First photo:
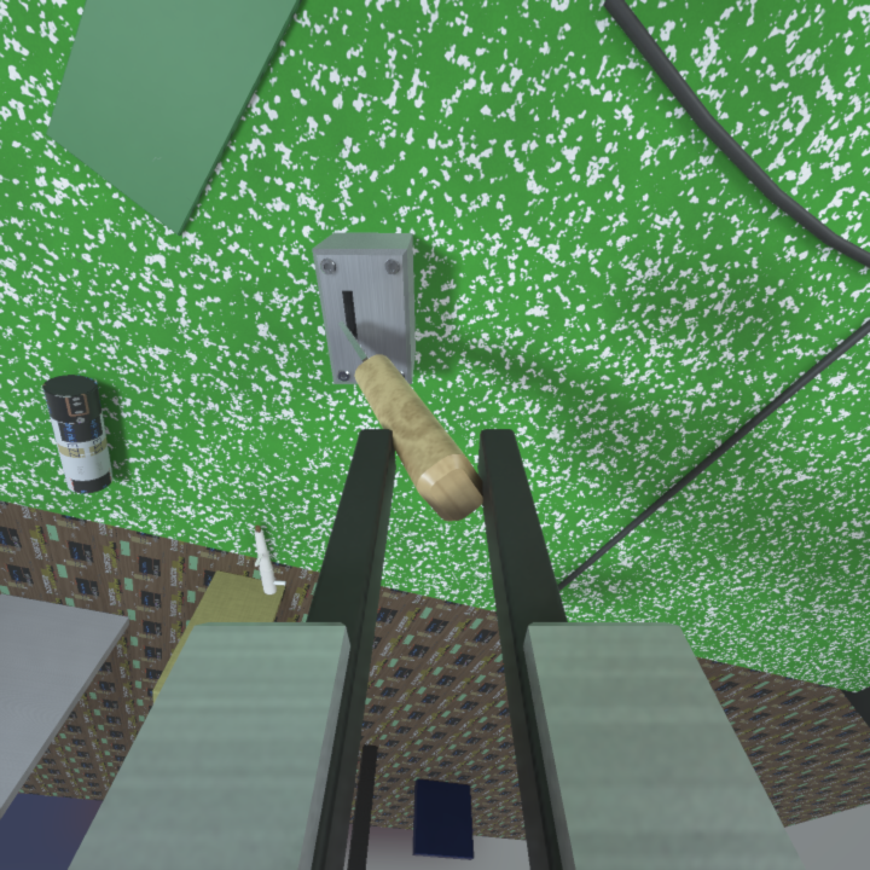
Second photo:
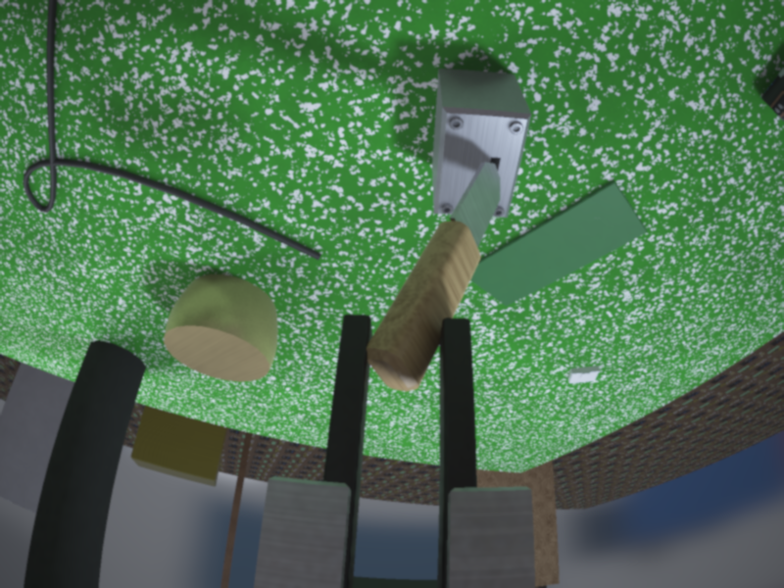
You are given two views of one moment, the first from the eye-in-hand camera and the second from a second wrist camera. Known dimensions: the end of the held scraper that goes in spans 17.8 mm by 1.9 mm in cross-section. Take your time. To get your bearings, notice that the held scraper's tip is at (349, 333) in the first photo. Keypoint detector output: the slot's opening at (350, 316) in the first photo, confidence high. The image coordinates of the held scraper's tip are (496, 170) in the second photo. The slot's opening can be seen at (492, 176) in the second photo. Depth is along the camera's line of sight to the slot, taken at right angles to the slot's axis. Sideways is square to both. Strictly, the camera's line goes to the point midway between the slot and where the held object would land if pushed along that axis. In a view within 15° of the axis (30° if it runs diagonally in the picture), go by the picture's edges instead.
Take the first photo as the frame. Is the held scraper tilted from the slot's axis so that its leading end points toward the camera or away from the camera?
away
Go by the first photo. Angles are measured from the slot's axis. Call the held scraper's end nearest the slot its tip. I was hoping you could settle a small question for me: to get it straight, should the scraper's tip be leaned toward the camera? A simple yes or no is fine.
Yes
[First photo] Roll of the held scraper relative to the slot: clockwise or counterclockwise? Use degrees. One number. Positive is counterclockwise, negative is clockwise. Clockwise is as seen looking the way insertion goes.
28
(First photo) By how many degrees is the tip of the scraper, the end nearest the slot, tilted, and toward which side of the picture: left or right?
19° to the left
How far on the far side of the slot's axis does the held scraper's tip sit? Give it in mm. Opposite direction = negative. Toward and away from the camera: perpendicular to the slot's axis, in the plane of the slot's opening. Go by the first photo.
5
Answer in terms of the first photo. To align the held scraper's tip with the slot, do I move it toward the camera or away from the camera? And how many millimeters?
toward, 5 mm
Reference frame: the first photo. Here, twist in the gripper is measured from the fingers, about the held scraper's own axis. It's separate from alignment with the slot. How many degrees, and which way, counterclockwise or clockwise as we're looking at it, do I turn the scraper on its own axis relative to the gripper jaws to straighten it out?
28 degrees clockwise
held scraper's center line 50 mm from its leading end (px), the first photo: (387, 390)
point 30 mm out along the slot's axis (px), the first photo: (333, 347)
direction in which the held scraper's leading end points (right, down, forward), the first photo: [-0.39, -0.52, 0.76]
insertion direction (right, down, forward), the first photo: [0.00, -0.57, 0.82]
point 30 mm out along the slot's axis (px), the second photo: (501, 226)
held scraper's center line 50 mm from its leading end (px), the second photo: (453, 253)
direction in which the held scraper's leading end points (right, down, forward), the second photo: [0.44, -0.72, 0.54]
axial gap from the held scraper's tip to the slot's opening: 3 mm
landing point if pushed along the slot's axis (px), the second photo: (495, 166)
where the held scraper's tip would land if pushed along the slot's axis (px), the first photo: (350, 330)
